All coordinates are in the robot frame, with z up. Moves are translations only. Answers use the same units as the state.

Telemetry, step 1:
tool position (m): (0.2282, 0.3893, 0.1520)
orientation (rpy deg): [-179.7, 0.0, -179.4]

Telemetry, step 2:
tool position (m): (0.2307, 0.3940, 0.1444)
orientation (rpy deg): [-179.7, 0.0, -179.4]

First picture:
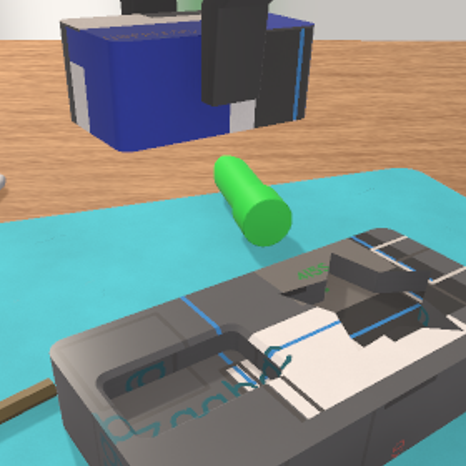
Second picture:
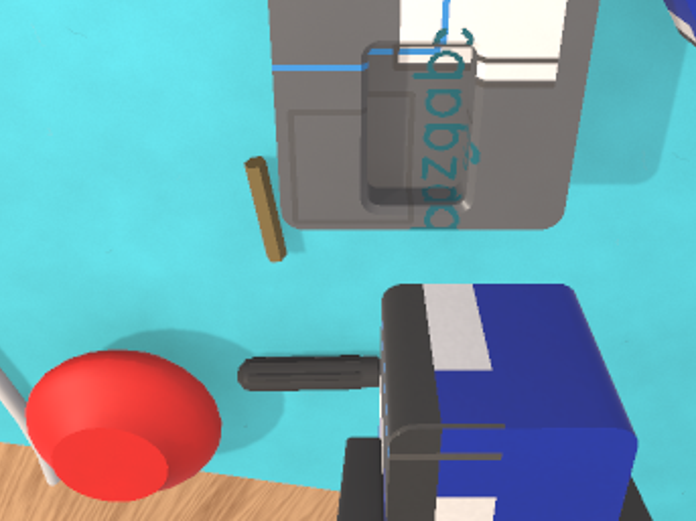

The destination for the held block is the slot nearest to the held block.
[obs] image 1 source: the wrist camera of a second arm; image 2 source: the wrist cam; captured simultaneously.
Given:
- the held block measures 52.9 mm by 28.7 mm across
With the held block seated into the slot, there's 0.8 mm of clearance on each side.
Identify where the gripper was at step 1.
(0.2282, 0.3893, 0.1520)
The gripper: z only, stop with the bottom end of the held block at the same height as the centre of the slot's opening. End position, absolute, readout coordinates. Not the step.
(0.2307, 0.3940, 0.0615)
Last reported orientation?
[-179.7, 0.0, -179.4]
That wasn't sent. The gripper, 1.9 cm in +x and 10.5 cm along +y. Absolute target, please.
(0.2497, 0.4990, 0.1444)
